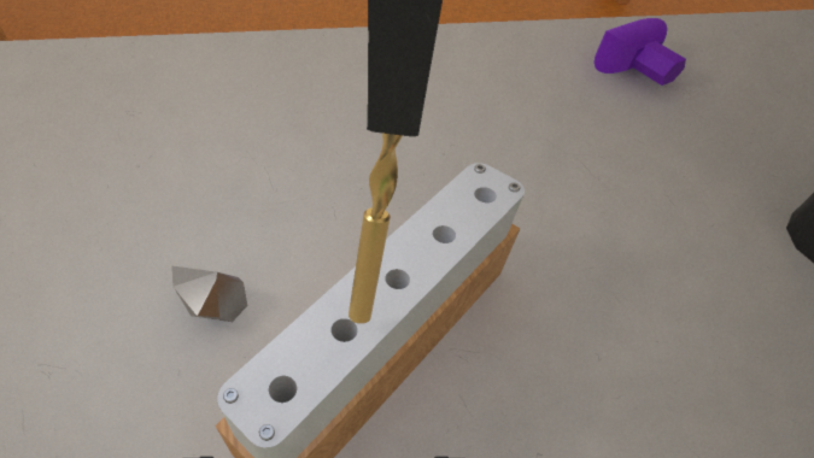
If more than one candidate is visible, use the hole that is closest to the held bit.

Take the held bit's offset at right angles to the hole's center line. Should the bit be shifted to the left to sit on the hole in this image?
Yes
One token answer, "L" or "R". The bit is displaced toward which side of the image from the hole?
R
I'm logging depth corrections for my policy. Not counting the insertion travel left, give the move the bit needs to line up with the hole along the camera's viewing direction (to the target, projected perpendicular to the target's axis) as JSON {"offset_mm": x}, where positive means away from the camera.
{"offset_mm": -0.8}
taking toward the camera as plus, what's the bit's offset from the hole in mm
-0.8 mm
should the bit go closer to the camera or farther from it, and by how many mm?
closer to the camera, 0.8 mm
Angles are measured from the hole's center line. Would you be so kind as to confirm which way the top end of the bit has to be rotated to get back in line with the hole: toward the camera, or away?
Toward
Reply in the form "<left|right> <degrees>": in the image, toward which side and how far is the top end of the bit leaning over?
right 5
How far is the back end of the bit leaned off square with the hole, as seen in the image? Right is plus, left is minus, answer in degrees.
5°
